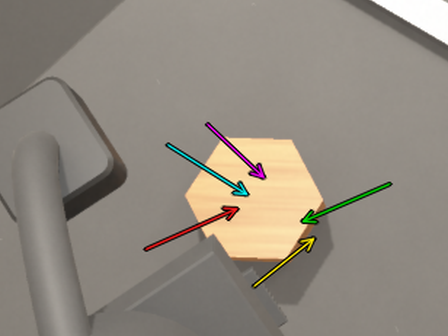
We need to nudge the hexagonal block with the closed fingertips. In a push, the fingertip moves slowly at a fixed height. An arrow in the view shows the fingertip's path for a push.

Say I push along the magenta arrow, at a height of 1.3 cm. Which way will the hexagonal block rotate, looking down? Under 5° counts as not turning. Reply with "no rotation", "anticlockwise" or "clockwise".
clockwise
